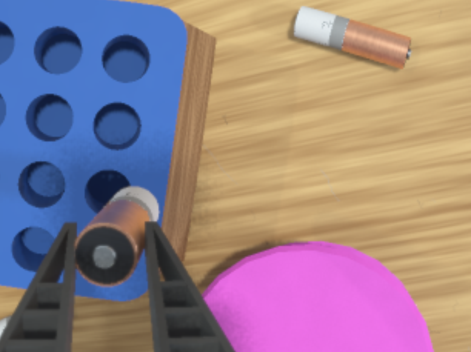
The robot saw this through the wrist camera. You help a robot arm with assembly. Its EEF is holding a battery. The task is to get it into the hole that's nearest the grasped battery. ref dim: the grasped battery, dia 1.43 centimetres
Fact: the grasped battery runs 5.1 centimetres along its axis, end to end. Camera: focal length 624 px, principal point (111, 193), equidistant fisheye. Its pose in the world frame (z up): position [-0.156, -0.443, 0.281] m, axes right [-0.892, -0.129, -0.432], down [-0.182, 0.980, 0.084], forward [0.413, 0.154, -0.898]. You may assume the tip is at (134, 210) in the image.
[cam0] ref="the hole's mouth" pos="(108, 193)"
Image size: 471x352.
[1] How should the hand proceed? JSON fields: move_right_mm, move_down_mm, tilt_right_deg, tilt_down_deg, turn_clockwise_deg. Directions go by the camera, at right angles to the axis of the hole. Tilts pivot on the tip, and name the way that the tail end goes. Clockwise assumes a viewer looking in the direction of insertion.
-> {"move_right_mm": -7.7, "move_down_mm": 1.0, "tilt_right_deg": 10, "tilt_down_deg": -1, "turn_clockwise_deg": 0}
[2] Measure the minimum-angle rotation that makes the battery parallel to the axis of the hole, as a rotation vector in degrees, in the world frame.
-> [2, -9, 1]
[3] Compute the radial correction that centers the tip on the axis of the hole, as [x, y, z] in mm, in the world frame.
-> [6.7, 1.9, 3.3]
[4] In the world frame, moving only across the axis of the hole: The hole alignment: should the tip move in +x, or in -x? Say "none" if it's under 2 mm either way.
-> +x
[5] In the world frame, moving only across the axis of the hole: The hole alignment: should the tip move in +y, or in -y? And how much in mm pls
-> +y, 1.9 mm
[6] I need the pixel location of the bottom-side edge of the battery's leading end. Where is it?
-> (134, 234)
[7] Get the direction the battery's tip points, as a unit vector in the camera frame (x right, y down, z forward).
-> [0.16, -0.17, 0.97]
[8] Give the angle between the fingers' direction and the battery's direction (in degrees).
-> 20 degrees
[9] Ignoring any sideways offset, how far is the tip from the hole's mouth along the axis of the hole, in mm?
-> Can't tell exactly when looking along the axis: probably 29 to 52 mm. A side view would help.
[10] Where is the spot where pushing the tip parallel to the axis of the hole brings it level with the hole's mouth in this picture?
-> (130, 190)
